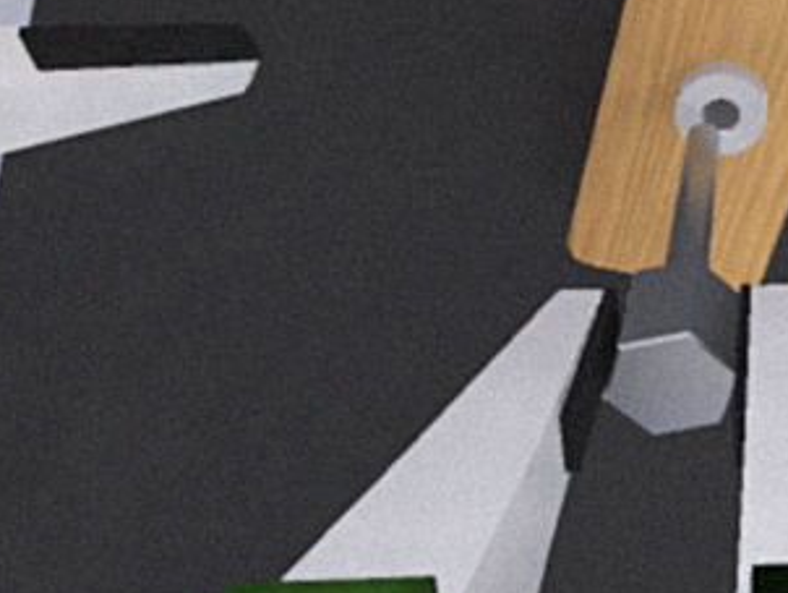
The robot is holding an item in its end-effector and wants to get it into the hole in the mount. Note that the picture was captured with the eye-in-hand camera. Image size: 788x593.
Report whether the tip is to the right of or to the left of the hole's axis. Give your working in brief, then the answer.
Tip at x=703, y=138, hole at x=721, y=115
Gap along the axis ≈ 10.4 mm
Pushed straight in, it lands at x=706, y=116
Its miss has a component of 14.4 px to the left
Scale that way ≈ 4.02 px/mm
Offset = 14.4 / 4.02 = 3.6 mm
So: Left
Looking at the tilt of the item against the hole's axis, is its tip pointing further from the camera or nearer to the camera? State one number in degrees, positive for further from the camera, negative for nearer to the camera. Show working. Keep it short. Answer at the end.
If it were straight, the item would be seen about 31° from end-on
It's seen about 28° from end-on
Its rear end leans 31 - 28 = 3° nearer to the camera, so its tip points further from the camera
So: 3
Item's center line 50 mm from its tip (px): x=686, y=268
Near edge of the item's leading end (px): x=705, y=123
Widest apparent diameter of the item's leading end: 34 px
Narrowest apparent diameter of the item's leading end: 30 px
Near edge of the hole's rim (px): x=722, y=99
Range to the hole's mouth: 20.2 cm
